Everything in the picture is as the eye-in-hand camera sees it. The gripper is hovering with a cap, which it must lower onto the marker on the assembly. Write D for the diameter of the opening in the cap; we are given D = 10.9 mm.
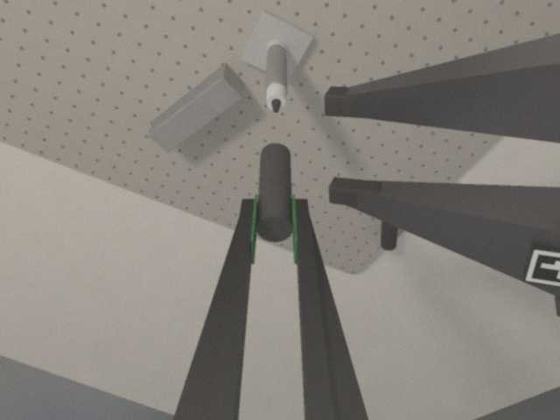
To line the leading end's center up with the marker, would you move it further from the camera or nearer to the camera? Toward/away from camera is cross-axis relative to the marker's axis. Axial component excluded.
nearer
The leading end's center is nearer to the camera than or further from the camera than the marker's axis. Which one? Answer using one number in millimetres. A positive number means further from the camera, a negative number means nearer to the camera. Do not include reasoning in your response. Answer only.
2
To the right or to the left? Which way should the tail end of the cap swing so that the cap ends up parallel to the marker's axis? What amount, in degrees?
0.0 deg
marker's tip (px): [276, 110]
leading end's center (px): [275, 155]
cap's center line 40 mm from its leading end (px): [274, 220]
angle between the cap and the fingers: 12.0 deg
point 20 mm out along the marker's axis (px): [275, 133]
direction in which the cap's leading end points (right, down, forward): [0.00, -0.68, 0.74]
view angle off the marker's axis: 30.3 deg
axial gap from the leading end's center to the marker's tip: 33 mm
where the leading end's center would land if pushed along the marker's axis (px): [276, 113]
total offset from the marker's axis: 2 mm
